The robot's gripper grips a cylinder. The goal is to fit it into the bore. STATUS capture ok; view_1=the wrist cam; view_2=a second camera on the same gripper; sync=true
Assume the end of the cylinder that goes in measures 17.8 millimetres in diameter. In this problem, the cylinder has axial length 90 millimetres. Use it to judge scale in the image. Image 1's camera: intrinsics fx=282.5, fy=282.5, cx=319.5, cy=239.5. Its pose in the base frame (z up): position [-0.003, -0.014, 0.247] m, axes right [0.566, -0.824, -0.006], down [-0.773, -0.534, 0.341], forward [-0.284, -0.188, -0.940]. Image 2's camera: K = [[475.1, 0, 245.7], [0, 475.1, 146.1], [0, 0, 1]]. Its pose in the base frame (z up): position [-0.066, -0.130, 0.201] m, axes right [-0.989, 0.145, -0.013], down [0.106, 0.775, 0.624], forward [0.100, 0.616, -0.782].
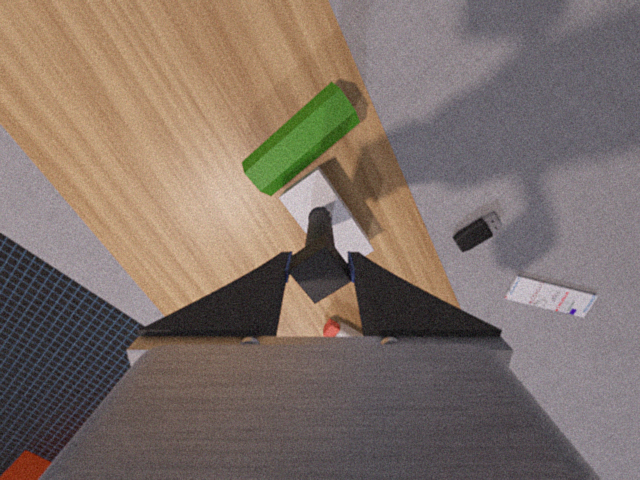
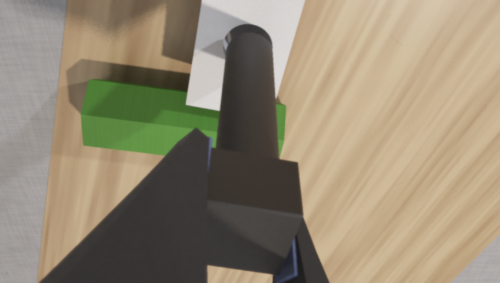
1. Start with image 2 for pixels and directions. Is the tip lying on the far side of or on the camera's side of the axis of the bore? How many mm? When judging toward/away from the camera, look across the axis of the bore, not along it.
camera's side, 0.4 mm
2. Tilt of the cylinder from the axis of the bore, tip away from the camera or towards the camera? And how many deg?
0°
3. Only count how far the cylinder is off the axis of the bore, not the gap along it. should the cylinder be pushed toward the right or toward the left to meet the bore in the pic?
toward the left
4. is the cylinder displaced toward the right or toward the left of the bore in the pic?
toward the right
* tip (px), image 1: (320, 221)
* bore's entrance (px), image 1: (320, 218)
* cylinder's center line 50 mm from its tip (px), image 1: (320, 245)
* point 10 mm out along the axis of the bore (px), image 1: (320, 222)
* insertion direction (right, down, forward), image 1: [0.01, -0.34, 0.94]
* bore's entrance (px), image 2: (247, 47)
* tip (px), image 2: (249, 54)
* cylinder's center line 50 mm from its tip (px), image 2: (247, 135)
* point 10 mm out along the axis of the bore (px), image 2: (247, 59)
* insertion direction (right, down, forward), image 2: [0.01, -0.62, 0.78]
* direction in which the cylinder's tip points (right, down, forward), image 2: [0.02, -0.62, 0.78]
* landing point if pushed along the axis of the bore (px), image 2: (249, 46)
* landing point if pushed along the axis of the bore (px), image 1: (320, 219)
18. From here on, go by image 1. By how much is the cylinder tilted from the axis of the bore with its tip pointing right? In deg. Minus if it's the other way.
0
